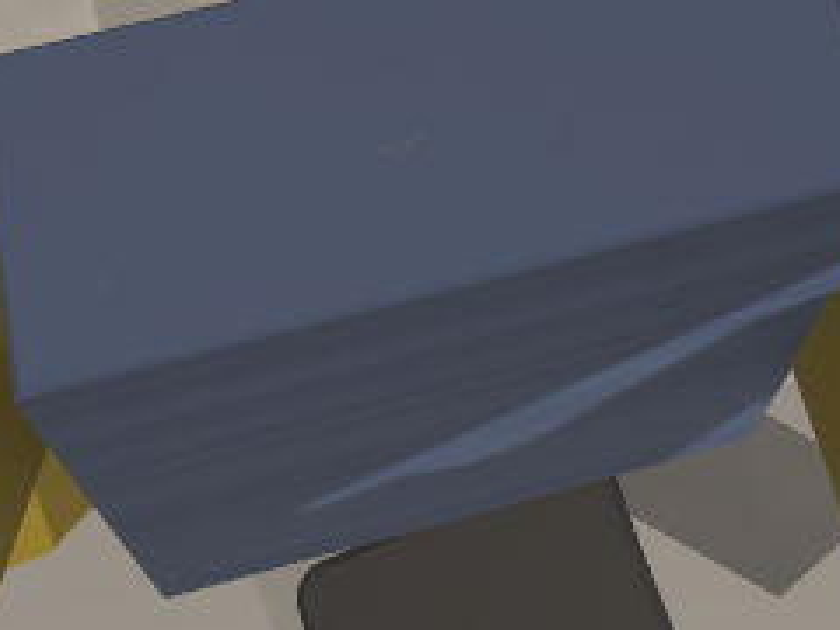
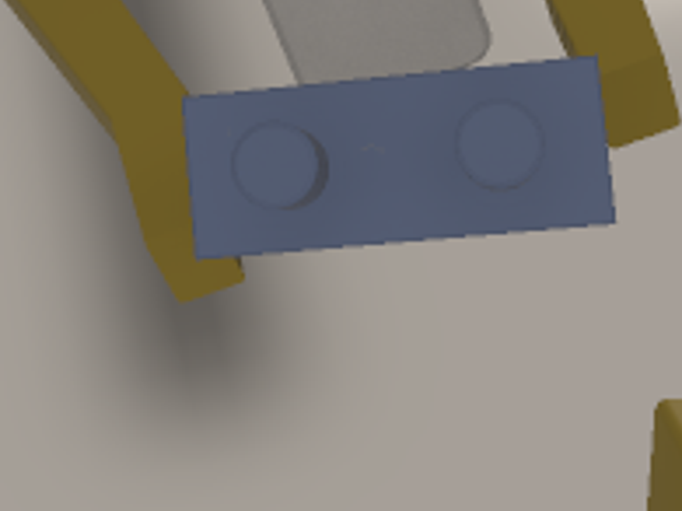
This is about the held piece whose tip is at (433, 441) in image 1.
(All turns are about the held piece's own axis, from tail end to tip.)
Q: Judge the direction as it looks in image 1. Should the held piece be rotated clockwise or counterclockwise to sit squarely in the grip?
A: Clockwise

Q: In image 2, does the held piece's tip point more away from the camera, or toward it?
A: Toward
